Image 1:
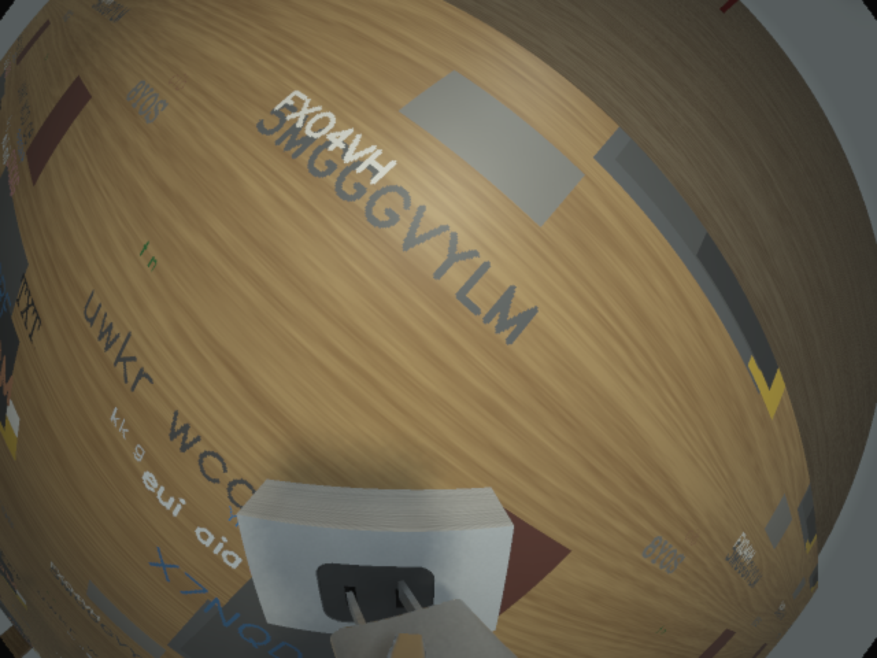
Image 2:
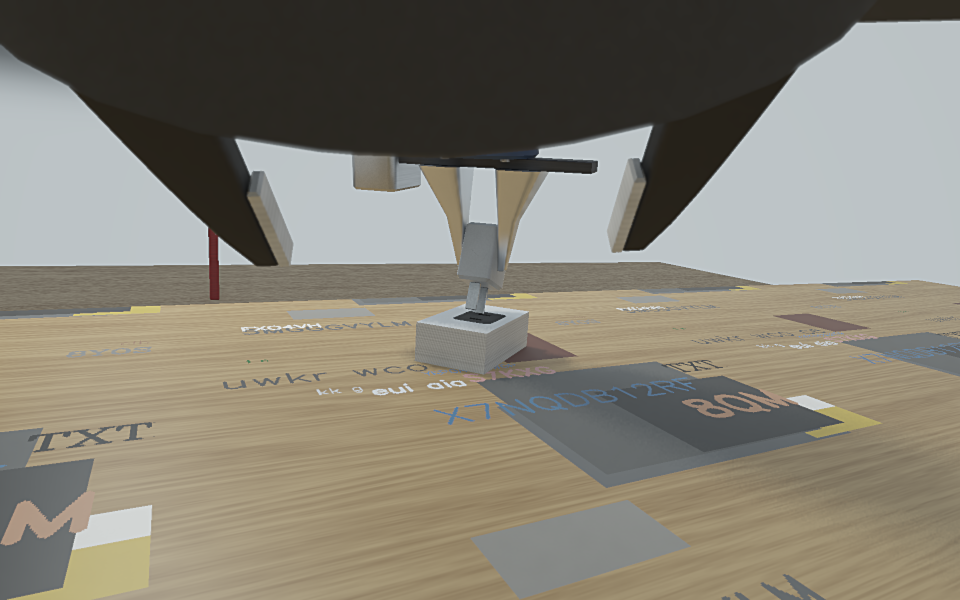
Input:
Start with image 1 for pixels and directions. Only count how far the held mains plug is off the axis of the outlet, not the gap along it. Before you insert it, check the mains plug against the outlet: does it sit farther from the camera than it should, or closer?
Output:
Closer
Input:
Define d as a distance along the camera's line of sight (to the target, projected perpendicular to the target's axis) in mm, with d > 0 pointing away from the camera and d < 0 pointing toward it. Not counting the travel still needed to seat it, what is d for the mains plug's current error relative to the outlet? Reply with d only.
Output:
-3.9
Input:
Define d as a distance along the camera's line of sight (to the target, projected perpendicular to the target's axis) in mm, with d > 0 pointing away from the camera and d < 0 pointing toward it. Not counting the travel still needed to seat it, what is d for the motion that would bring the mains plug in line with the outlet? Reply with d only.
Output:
3.9
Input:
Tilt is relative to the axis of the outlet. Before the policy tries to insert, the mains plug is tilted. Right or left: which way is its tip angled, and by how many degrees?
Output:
Left, 20.2 degrees
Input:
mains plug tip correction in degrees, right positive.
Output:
20.2
